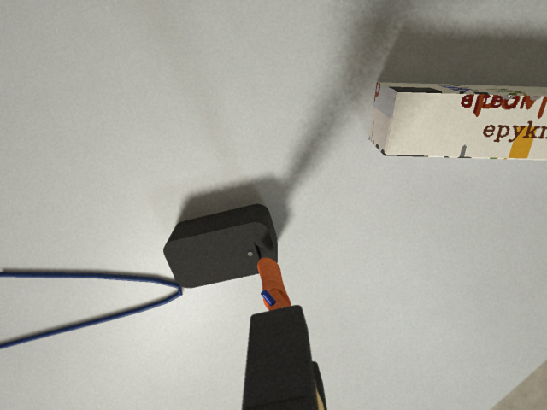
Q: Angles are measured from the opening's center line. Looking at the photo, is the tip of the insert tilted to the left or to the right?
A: To the left.
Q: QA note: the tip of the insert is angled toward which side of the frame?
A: Left
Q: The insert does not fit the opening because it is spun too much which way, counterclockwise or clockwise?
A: counterclockwise
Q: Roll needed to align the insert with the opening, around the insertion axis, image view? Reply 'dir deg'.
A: cw 21
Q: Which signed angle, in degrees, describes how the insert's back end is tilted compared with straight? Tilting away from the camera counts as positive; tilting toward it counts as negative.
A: -9°
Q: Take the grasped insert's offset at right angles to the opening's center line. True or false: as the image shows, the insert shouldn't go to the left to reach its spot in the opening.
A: False
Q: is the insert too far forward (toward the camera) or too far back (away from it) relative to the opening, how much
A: too far forward, 1 mm
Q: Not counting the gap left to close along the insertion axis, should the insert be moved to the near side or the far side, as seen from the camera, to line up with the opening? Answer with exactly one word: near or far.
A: far
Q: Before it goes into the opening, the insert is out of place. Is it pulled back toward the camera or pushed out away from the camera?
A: Pulled back
